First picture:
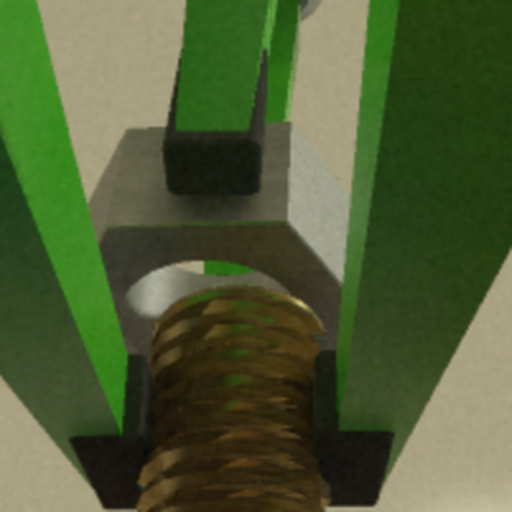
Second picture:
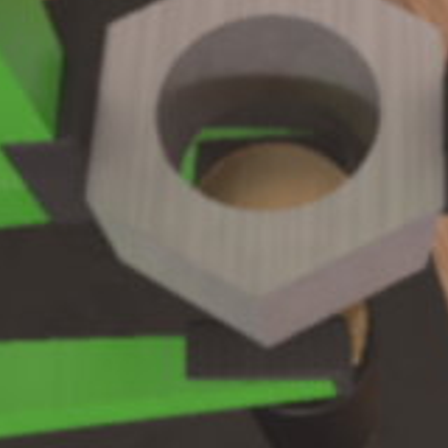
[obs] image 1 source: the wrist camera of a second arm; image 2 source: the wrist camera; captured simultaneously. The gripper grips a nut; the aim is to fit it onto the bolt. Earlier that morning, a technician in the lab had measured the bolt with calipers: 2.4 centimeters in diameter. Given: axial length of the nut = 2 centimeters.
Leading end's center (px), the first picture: (209, 322)
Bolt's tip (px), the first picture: (239, 335)
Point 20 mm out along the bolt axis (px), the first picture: (243, 229)
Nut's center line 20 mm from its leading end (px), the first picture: (219, 223)
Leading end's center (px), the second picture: (276, 181)
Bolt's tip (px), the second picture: (272, 219)
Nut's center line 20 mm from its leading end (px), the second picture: (268, 109)
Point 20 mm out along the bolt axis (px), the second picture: (256, 151)
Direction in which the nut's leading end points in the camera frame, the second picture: [-0.02, 0.17, 0.98]
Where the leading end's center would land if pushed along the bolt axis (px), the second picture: (278, 191)
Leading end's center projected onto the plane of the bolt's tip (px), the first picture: (209, 338)
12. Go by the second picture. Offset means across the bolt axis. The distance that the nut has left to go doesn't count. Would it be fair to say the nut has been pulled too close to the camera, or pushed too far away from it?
pushed
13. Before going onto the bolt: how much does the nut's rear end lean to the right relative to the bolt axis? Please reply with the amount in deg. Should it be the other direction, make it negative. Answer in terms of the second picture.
2
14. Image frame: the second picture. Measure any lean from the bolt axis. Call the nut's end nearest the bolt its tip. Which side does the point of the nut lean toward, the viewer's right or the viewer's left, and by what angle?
The viewer's left, 2°
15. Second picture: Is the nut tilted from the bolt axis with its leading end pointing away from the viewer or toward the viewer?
Away
